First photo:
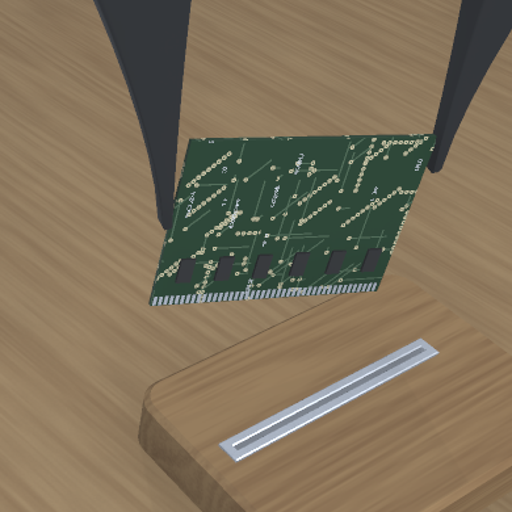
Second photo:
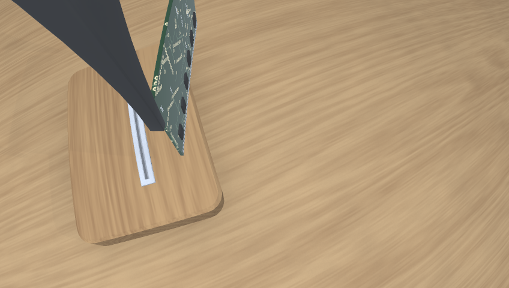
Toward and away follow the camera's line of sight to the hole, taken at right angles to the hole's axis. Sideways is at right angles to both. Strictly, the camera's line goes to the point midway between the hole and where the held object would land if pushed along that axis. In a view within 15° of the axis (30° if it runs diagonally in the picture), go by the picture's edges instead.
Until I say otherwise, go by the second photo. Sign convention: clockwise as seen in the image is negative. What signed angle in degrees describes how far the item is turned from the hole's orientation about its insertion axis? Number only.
-18.6

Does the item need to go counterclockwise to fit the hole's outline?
Yes

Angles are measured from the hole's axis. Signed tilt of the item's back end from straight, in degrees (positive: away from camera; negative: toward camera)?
-6.5°

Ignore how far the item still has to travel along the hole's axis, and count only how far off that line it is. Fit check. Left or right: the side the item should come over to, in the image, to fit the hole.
Left

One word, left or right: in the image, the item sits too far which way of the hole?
right
